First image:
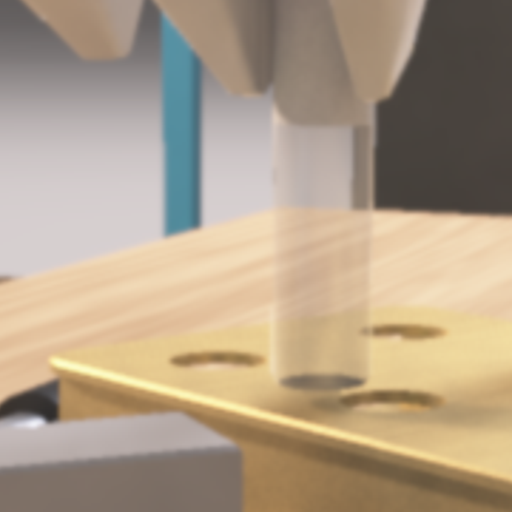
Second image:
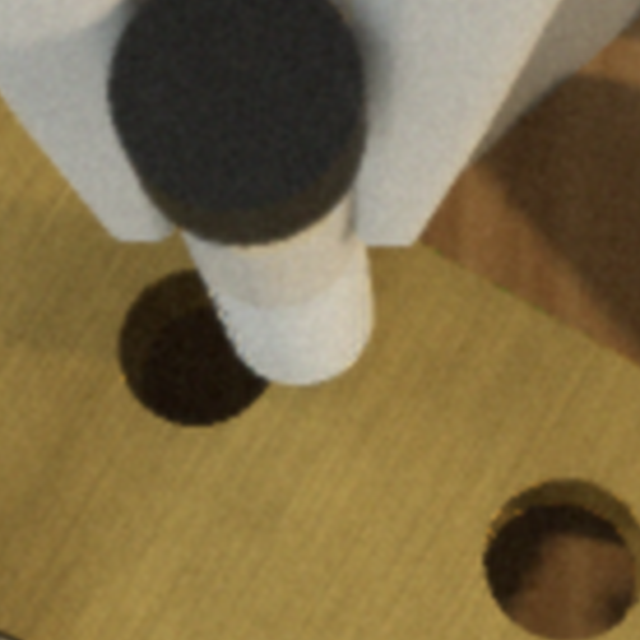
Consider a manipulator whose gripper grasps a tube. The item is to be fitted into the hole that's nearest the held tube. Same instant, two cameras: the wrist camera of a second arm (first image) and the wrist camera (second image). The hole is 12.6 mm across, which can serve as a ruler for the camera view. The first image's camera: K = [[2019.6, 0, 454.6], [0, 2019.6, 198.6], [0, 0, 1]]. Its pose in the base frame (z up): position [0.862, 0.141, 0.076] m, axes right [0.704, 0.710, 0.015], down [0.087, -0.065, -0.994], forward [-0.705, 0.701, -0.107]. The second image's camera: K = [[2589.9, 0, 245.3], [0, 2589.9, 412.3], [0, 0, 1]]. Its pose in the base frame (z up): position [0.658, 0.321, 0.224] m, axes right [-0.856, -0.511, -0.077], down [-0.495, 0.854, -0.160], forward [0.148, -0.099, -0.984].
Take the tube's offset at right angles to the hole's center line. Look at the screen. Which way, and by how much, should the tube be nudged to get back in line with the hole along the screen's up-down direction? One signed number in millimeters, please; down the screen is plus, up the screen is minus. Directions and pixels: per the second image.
+2.1 mm
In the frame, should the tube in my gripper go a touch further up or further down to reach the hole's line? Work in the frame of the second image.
down
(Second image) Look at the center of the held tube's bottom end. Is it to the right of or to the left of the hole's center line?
right
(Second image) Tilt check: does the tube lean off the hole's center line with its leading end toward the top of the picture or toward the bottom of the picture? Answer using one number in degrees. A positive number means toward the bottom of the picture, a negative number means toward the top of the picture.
0
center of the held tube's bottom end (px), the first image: (321, 382)
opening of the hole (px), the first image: (392, 400)
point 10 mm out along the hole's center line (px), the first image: (393, 315)
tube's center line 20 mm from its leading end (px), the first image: (322, 211)
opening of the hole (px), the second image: (198, 346)
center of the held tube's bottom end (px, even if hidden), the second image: (299, 313)
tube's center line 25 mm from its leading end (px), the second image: (278, 240)
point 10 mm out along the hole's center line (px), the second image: (185, 321)
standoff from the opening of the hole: 0.20 cm
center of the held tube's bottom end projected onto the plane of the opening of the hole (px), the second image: (301, 318)
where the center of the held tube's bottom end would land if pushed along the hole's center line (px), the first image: (321, 399)
